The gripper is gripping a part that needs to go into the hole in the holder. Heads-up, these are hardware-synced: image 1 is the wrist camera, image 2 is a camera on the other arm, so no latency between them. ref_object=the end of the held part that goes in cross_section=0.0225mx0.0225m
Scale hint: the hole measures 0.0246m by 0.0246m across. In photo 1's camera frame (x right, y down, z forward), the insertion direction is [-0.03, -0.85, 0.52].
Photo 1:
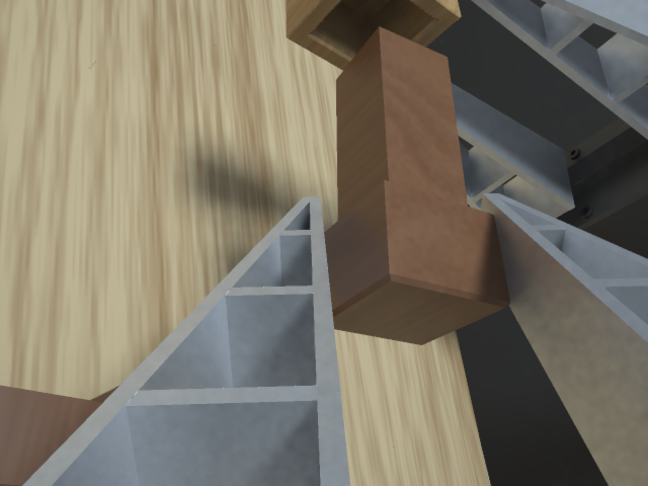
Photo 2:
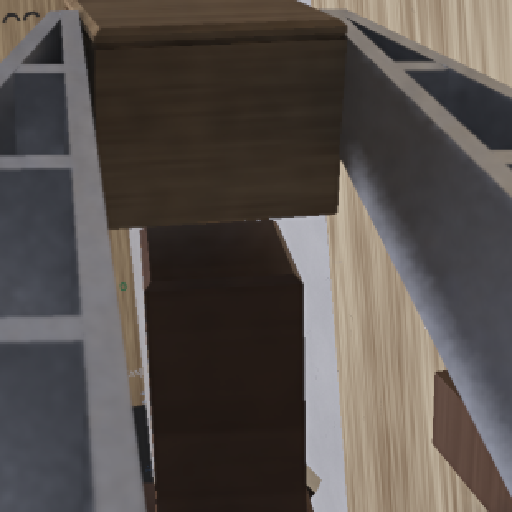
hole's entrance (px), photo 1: x=372, y=28
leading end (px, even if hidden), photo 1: x=390, y=65
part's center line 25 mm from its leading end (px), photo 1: x=395, y=136
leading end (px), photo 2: x=215, y=248
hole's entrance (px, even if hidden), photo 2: x=189, y=182
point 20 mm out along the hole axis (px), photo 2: x=187, y=298
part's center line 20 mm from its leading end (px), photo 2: x=219, y=365
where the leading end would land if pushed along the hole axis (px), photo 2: x=216, y=199
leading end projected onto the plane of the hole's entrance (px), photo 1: x=387, y=46

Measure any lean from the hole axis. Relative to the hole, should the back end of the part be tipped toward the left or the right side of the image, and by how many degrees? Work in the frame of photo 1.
Toward the right side, 2.2 degrees

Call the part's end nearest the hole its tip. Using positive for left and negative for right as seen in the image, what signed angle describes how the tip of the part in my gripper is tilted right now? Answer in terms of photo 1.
-2.2°

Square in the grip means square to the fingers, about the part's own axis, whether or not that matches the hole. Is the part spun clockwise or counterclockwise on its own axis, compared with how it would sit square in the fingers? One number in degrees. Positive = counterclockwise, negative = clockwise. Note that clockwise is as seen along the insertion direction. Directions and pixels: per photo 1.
-27.8

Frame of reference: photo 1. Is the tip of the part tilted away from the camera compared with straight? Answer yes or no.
no

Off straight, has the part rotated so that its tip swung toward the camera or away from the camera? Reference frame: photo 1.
Toward the camera

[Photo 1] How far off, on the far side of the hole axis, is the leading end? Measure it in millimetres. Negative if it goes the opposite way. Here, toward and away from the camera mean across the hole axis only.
7

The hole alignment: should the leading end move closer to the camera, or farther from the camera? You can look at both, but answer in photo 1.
closer

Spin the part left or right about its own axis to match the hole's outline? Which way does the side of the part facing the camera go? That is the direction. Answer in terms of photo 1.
right

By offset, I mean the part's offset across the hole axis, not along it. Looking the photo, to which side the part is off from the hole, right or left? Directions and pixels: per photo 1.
Right

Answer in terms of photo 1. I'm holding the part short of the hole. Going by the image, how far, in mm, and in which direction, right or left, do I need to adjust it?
4 mm, left

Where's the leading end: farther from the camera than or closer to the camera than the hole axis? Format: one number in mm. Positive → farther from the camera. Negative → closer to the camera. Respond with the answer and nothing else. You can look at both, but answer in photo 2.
-7
